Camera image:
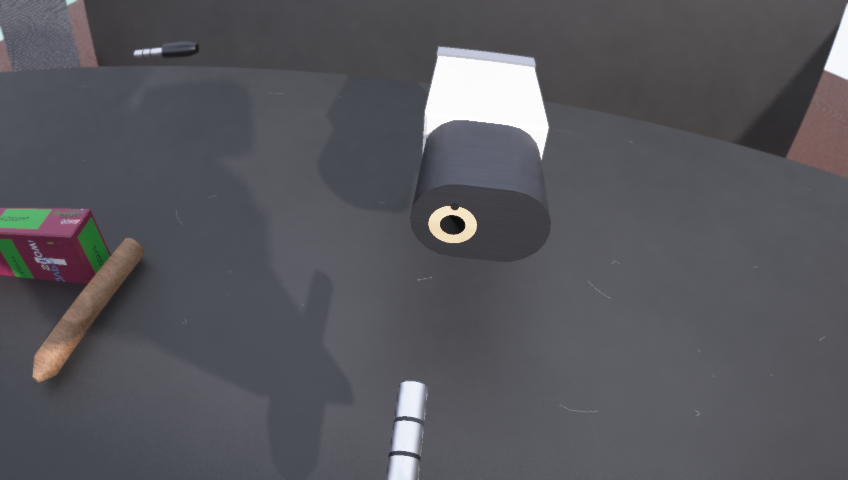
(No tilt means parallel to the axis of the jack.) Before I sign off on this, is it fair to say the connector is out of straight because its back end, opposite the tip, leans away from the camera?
Yes
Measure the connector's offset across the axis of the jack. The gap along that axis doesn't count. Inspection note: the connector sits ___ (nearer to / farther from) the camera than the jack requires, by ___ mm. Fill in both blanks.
Farther from, 10 mm
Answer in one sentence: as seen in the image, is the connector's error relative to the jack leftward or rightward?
Its error is leftward.
